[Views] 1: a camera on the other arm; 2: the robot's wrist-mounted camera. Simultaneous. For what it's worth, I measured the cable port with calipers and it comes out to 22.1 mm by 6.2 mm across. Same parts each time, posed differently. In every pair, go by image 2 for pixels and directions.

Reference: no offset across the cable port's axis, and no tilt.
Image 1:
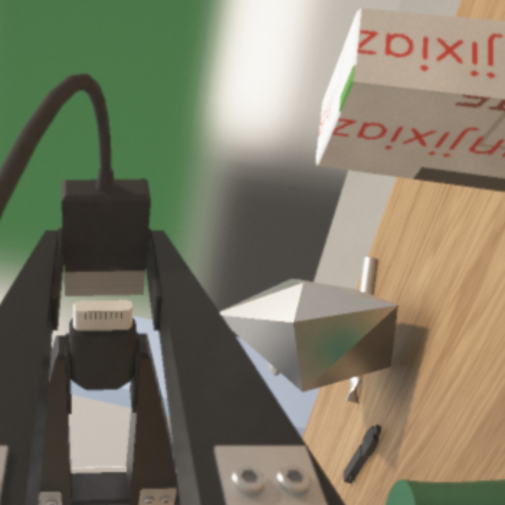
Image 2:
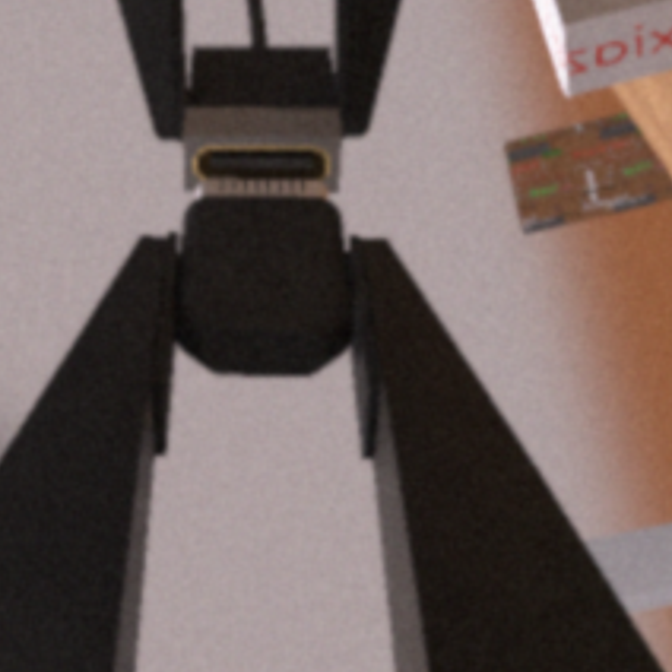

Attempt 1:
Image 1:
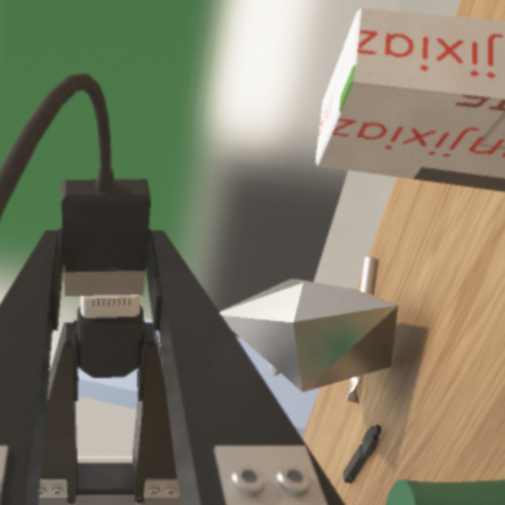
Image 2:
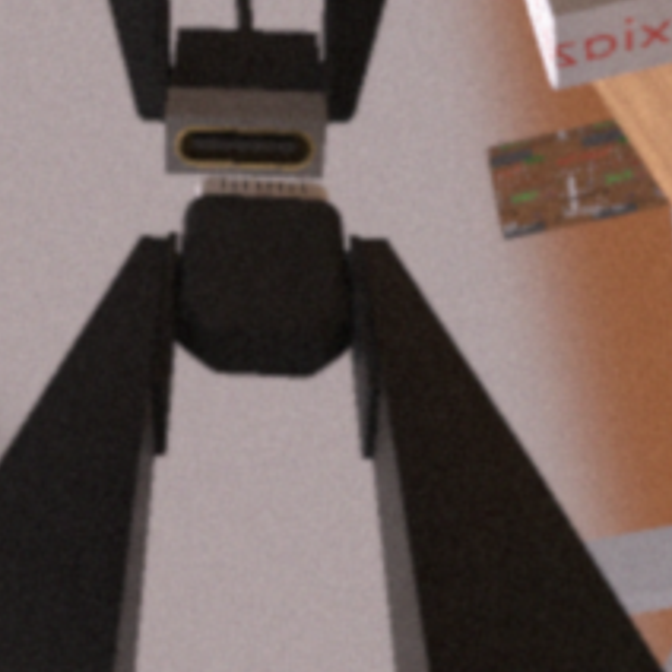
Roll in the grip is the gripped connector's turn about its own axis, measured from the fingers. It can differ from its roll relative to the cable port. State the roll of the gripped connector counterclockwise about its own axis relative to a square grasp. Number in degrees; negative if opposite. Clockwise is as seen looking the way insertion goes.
-2.7

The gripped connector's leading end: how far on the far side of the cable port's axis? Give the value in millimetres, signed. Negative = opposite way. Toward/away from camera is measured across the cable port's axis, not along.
4

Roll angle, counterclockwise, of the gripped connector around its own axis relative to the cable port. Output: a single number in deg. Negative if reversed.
-1.1

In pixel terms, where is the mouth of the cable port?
[245, 147]

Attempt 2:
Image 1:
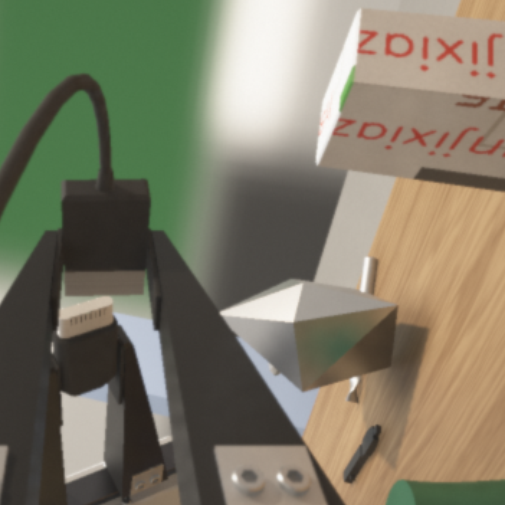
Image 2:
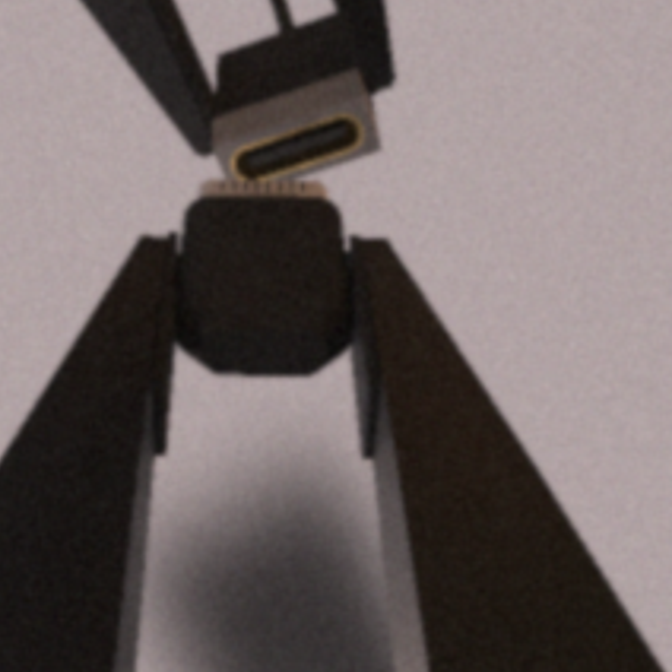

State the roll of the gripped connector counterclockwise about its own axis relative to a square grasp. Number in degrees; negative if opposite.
0.0

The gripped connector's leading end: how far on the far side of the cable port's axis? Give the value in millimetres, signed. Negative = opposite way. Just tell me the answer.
2

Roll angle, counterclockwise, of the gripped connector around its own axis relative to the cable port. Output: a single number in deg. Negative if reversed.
-21.6

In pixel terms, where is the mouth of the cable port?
[296, 149]

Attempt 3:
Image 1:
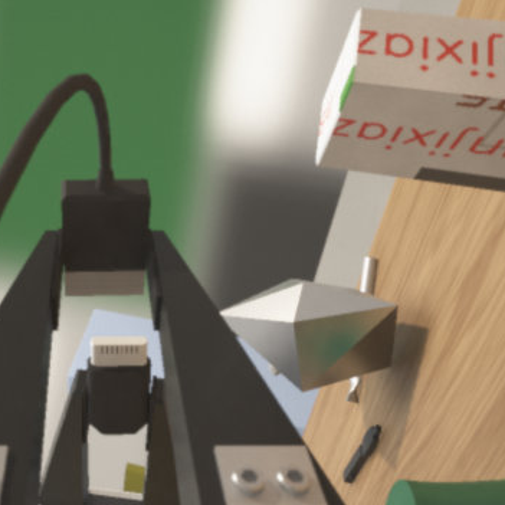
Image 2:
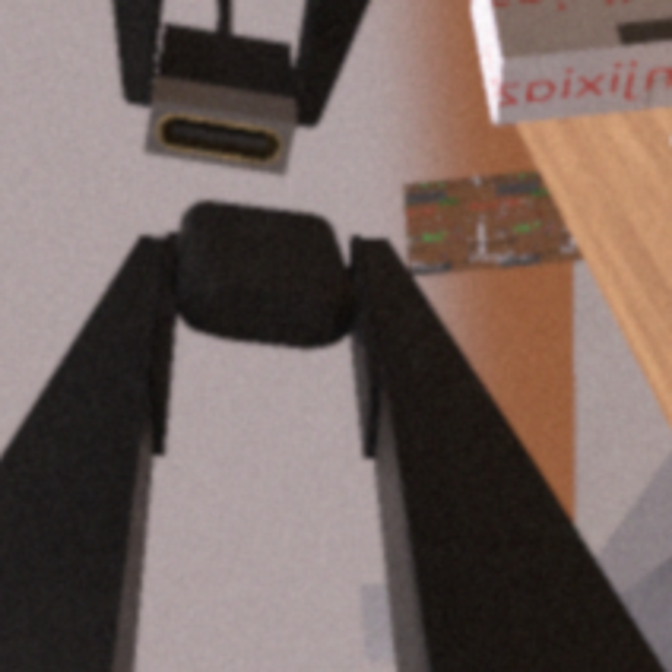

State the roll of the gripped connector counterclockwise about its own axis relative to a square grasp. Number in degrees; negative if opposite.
-7.3

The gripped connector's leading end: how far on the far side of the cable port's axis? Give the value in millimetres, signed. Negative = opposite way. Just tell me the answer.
1

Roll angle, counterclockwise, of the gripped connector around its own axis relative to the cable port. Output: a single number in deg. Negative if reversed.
1.9

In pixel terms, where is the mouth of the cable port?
[219, 138]

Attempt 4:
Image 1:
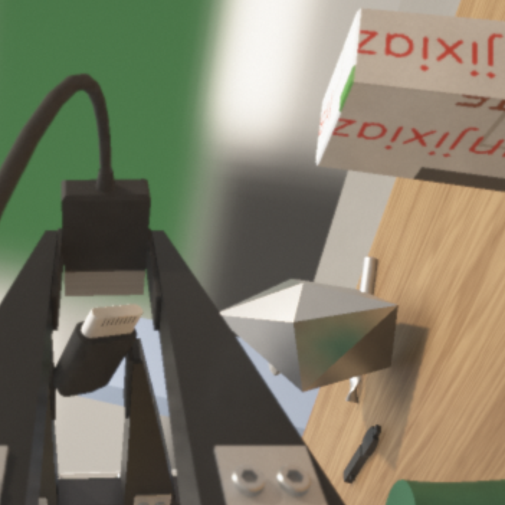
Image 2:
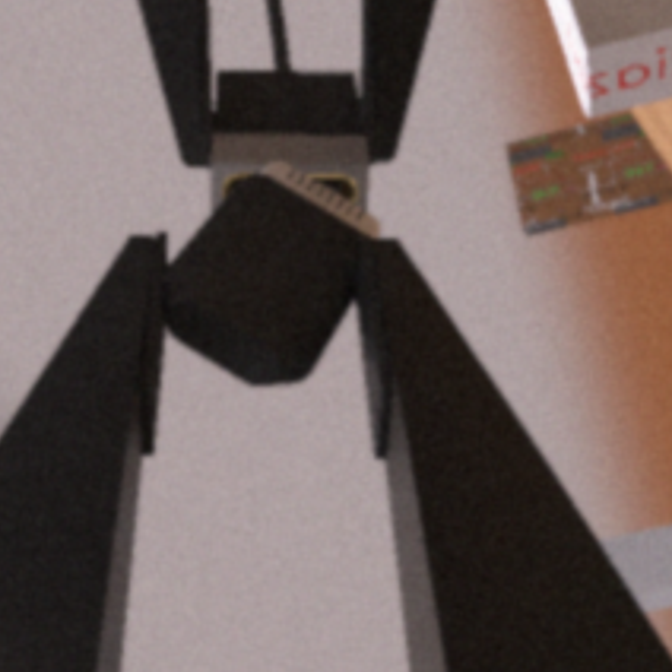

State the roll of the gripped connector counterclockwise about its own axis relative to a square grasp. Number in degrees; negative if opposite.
-23.7

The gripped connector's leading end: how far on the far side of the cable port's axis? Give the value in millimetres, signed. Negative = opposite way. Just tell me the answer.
-3

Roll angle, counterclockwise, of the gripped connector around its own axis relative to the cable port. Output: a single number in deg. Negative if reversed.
-23.5

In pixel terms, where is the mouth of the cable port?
[289, 192]

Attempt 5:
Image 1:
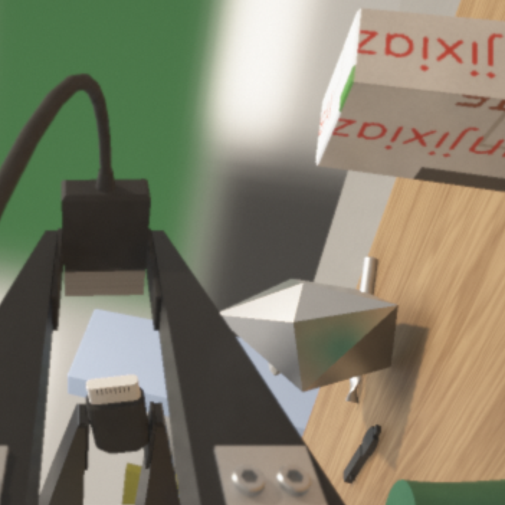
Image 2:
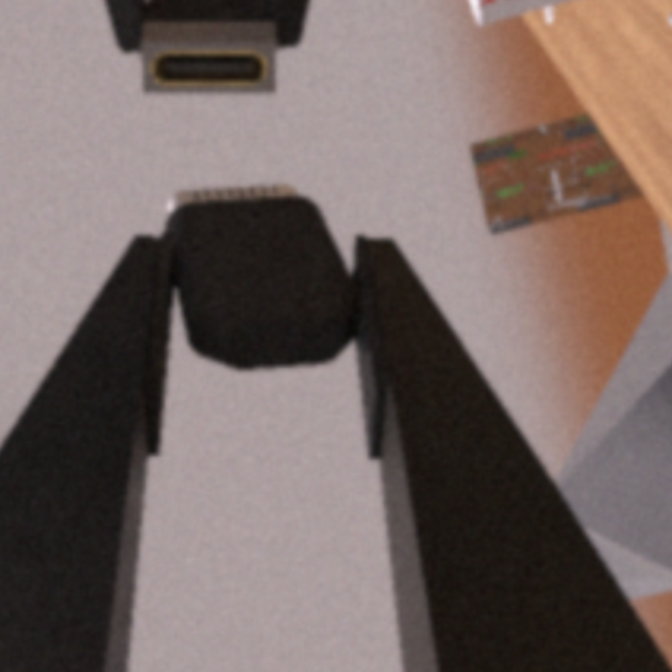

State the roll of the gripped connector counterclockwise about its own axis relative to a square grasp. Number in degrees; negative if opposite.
0.3

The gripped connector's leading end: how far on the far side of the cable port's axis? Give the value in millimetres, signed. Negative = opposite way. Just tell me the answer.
0

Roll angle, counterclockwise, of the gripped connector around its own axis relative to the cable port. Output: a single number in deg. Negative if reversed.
0.0

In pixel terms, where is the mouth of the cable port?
[209, 68]
